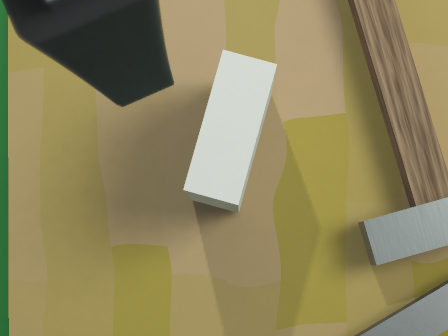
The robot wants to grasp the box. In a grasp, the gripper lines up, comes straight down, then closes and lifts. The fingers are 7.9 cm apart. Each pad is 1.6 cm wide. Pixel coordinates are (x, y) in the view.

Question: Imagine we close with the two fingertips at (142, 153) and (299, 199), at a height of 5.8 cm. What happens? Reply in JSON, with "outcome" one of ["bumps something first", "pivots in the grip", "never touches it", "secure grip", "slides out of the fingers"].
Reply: {"outcome": "secure grip"}
